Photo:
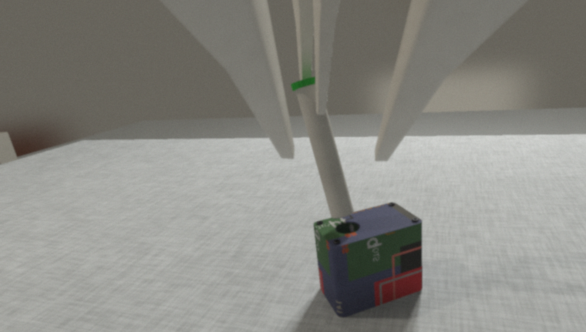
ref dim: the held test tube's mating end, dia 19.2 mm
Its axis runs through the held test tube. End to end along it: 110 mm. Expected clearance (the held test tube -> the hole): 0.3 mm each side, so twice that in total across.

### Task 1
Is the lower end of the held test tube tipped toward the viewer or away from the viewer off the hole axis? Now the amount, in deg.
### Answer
toward, 9°
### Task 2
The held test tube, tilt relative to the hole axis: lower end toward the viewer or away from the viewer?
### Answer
toward
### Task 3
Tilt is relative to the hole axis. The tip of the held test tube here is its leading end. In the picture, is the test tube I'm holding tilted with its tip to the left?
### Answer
No
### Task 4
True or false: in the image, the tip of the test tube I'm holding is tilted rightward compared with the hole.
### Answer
True
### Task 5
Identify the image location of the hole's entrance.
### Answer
[347, 227]
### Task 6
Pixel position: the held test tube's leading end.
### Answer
[342, 214]
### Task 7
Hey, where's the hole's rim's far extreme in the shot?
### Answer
[346, 221]
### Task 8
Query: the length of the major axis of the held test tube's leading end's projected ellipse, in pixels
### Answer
21 px
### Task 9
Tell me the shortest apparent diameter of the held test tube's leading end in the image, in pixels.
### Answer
6 px
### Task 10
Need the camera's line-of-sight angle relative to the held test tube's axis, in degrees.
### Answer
74°
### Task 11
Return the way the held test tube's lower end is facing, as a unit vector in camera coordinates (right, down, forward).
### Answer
[0.26, 0.95, 0.16]
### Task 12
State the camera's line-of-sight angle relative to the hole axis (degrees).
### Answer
62°
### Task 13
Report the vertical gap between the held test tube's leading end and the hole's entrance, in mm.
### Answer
12 mm
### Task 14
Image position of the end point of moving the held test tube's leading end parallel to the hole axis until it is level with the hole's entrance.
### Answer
[343, 227]
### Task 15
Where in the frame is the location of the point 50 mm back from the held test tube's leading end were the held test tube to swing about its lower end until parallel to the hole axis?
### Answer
[338, 155]
